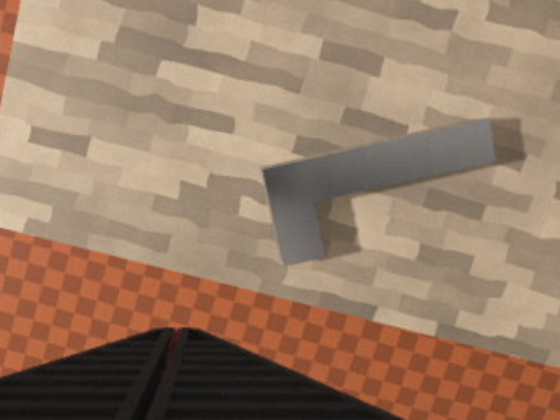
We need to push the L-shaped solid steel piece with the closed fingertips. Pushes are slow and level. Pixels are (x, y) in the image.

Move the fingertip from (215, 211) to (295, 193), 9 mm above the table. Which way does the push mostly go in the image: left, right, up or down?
right

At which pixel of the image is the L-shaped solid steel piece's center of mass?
(357, 178)

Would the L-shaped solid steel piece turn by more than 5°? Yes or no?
No
